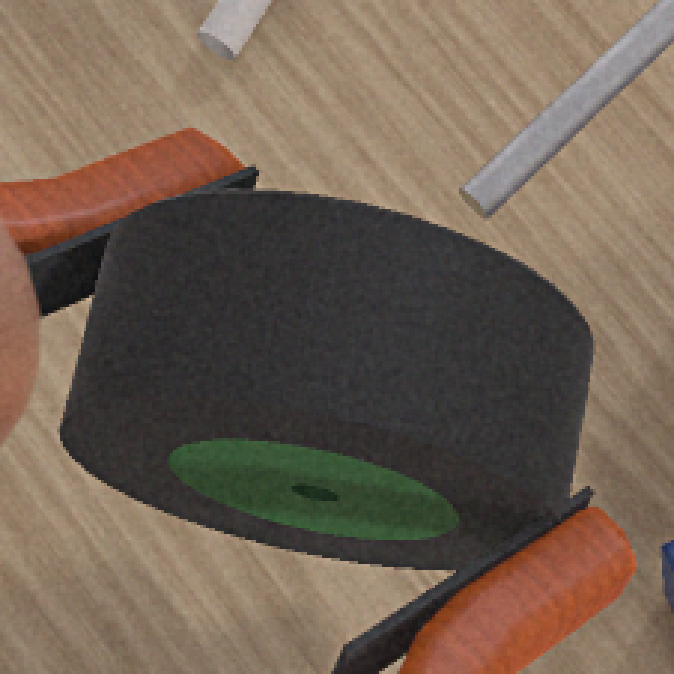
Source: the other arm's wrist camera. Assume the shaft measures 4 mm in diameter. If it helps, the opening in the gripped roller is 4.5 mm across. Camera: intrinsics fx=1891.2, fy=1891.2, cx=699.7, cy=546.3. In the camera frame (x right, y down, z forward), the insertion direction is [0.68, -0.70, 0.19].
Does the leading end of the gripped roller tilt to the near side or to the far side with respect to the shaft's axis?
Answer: Far side
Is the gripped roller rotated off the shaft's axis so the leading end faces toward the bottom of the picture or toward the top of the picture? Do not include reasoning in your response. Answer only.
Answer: Up
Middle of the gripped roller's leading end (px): (357, 302)
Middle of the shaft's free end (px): (473, 204)
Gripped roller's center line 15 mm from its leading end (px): (325, 448)
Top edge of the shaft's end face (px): (459, 188)
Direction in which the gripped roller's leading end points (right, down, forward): [0.15, -0.95, 0.28]
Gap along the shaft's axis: 15.4 mm
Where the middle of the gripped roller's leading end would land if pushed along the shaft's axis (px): (470, 194)
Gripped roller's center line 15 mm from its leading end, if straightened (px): (243, 410)
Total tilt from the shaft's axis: 35°
